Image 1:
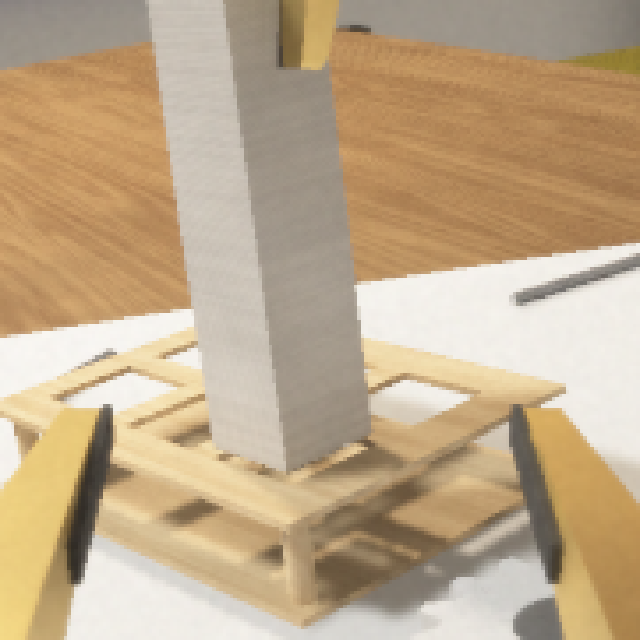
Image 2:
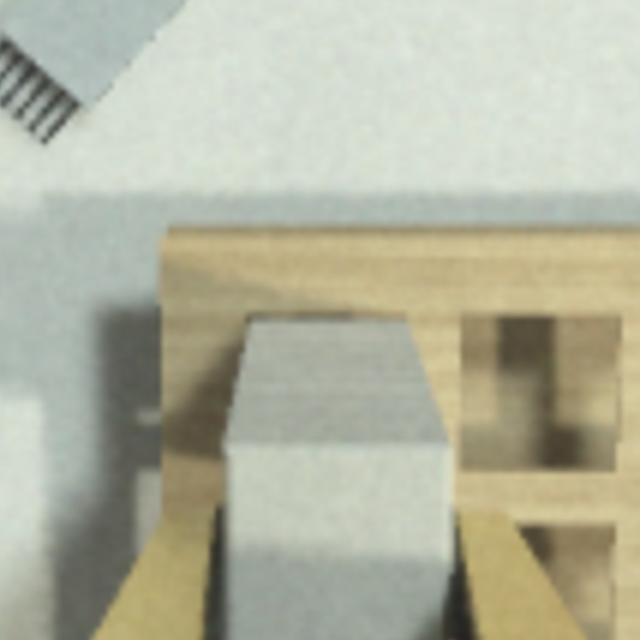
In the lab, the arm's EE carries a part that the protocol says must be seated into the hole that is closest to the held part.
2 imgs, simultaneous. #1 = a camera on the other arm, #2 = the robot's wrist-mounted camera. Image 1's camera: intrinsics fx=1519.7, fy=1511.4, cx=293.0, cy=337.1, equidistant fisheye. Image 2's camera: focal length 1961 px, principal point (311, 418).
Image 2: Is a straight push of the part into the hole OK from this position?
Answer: Yes. It's lined up and straight, so guide it straight in.

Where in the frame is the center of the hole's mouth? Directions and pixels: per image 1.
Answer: (295, 450)

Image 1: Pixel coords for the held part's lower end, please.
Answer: (293, 443)

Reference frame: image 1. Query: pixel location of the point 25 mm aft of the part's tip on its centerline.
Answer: (275, 312)

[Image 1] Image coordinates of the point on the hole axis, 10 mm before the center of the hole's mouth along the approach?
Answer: (288, 399)

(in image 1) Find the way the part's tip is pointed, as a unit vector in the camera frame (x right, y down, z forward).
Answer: [0.12, 0.94, 0.32]

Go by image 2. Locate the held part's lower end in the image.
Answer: (328, 395)

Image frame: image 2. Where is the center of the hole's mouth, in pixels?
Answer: (327, 394)

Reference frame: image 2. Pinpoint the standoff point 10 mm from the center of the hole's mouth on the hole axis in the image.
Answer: (327, 408)

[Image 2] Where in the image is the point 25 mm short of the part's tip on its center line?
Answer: (330, 431)

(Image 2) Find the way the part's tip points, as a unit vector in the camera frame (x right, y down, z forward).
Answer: [0.00, -0.19, 0.98]

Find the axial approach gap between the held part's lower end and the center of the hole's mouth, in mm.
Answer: 1.4

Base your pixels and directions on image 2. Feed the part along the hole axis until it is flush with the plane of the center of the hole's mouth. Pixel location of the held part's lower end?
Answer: (328, 393)

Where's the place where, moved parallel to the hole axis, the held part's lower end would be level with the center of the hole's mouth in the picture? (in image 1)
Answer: (294, 450)

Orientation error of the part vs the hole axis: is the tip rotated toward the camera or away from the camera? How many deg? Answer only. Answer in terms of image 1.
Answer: 0 degrees

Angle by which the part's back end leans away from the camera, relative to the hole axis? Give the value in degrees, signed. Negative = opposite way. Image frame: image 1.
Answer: 0

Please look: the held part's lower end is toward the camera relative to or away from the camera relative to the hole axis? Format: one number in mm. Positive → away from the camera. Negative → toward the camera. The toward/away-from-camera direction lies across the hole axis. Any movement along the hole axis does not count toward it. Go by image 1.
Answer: 0.1
